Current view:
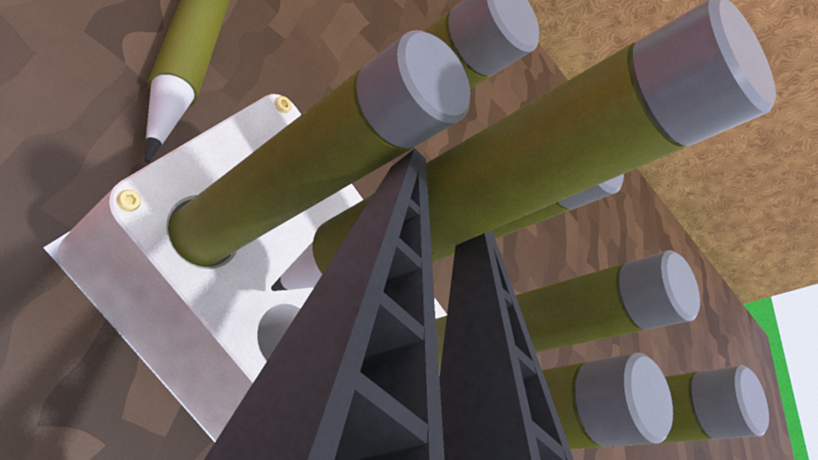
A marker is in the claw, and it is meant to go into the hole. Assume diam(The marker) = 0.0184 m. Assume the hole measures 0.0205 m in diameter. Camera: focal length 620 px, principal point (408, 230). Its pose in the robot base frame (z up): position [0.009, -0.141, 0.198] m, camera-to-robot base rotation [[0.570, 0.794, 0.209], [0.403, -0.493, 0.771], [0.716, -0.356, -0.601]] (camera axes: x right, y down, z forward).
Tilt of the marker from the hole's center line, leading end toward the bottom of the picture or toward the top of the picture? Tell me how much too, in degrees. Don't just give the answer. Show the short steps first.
Leading end at (273, 288)
50 mm back along its center line: (379, 235)
If it were straight, that would be at (383, 238)
The difference has a component of 4.1 px toward the top of the picture
At about 4.22 px/mm, that's 4.1 / 4.22 = 1.0 mm
Its rear end leans asin(1.0 / 50) = 1° that way, so its leading end points toward the bottom of the picture
Final answer: Down, 1 degree
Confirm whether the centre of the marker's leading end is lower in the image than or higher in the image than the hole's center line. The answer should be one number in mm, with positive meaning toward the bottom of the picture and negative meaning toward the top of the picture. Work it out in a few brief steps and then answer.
Leading end at (273, 288), hole at (289, 336)
Gap along the axis ≈ 4.5 mm
Pushed straight in, it lands at (265, 291)
Its miss has a component of 50.4 px toward the top of the picture
Scale that way ≈ 3.37 px/mm
Offset = 50.4 / 3.37 = 15.0 mm
Final answer: -15.0
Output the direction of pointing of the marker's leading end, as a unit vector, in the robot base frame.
[0.02, 0.11, -0.99]
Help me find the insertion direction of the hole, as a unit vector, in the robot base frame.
[0.00, 0.11, -0.99]
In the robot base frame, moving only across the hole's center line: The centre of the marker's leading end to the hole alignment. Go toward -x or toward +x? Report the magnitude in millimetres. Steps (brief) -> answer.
Move toward the bottom of the picture ≈ 15.0 mm, along [0.94, -0.35, -0.04]
Move further from the camera ≈ 2.1 mm, along [0.35, 0.93, 0.10]
x: 15.0 × 0.94 + 2.1 × 0.35 = 14.8 mm
Final answer: +x, 14.8 mm
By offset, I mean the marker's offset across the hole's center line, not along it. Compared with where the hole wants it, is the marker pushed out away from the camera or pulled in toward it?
Pulled in
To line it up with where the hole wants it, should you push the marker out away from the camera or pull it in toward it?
Push out
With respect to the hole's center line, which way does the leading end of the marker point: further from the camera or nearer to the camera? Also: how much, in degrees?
Further, 1 degree
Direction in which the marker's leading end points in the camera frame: [-0.65, 0.32, 0.69]
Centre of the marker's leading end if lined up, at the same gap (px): (297, 333)
